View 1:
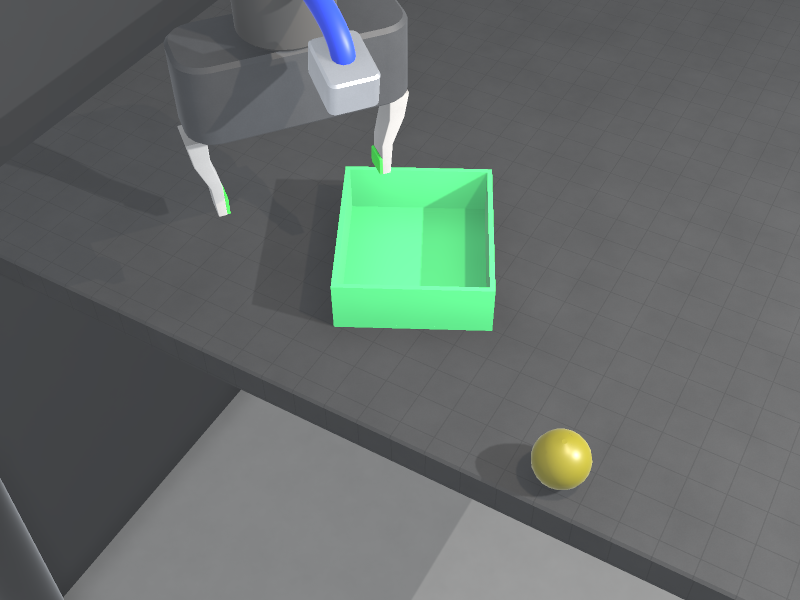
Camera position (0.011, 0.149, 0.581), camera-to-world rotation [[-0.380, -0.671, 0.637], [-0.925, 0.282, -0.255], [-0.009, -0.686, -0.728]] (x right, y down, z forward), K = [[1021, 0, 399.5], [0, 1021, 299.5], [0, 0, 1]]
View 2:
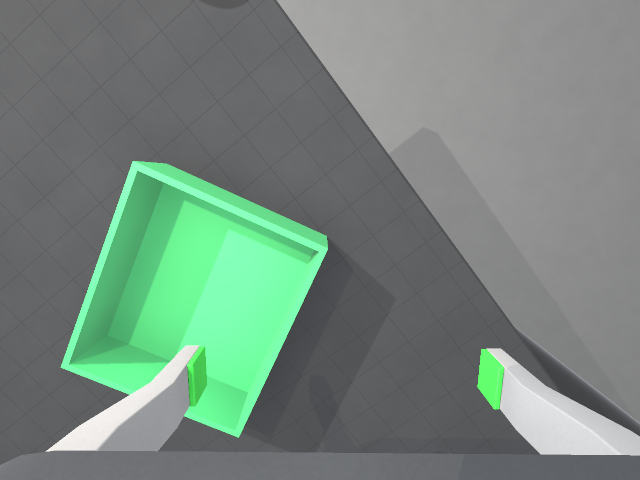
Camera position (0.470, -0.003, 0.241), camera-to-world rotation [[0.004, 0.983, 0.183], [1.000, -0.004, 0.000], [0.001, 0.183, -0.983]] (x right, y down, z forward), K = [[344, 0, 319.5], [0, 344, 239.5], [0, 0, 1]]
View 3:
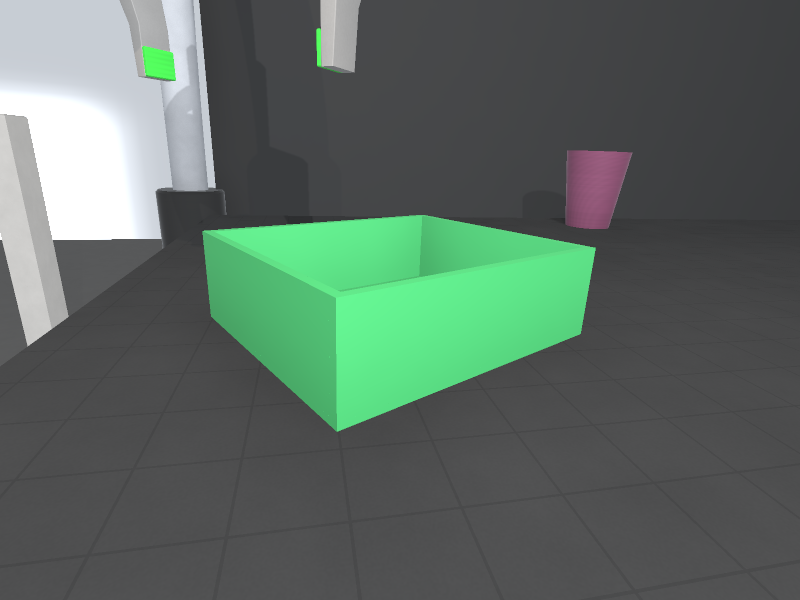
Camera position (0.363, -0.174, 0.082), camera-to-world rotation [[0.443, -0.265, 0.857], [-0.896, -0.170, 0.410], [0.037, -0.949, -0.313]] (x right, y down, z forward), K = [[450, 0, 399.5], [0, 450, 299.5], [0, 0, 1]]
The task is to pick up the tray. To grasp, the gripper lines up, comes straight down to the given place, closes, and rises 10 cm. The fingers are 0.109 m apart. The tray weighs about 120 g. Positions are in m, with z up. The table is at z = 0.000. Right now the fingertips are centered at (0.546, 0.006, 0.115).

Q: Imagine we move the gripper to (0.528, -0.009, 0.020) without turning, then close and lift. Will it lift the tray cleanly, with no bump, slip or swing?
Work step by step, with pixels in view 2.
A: Open fingertips: (227, 263) and (392, 265)
Their height above the table: 0.020 m
Way in: clear.
The fingers overlap it by 0.024 m from their tips.
Width at the pads: 0.011 m
Once gripped, the pads press on it head-on.
Weight: about 120 g
Center of mass: (205, 294), 0.078 m horizontally from the middle of where it's gripped
The pads can hold that.
Answer: Yes.

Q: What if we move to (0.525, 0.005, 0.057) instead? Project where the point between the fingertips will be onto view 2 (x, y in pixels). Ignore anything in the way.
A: (334, 276)

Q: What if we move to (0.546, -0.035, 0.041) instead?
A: (266, 301)

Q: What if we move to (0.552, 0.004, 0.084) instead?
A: (333, 344)

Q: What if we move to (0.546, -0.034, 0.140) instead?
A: (223, 409)

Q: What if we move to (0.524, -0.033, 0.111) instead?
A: (245, 312)

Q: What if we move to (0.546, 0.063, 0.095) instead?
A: (463, 342)

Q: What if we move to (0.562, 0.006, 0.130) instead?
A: (345, 430)
